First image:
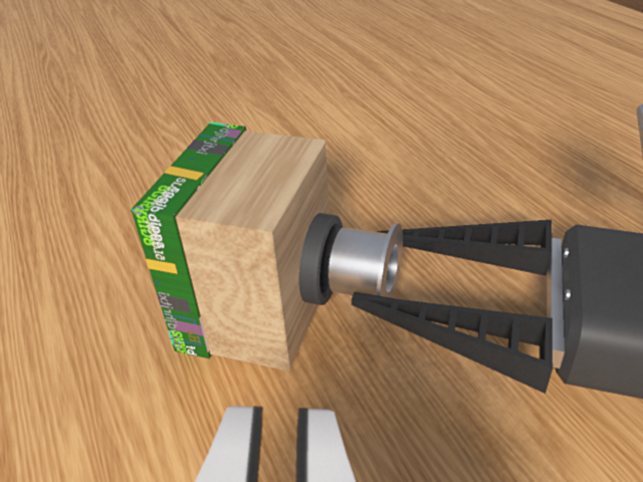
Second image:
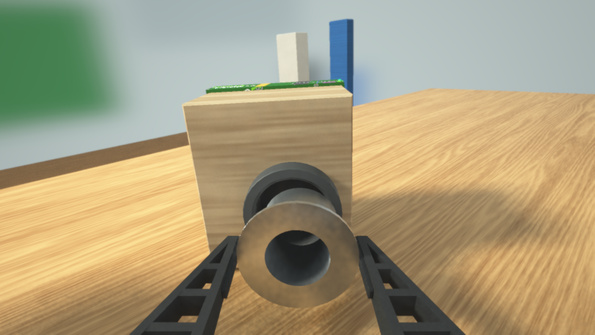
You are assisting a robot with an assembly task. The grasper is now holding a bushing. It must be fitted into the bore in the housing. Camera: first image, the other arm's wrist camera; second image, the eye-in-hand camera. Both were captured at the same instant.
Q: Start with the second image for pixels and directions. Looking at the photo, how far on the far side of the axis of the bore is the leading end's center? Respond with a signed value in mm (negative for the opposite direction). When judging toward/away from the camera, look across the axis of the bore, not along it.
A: 1.5
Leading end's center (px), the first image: (339, 259)
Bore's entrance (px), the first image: (330, 260)
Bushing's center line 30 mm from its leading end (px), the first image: (391, 268)
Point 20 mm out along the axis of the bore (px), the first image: (365, 266)
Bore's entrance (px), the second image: (292, 215)
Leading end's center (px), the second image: (300, 222)
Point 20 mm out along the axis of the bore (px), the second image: (291, 237)
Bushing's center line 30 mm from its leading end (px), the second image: (297, 258)
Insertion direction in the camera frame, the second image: [0.02, -0.34, 0.94]
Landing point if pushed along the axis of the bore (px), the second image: (300, 218)
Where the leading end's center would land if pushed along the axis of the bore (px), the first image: (333, 258)
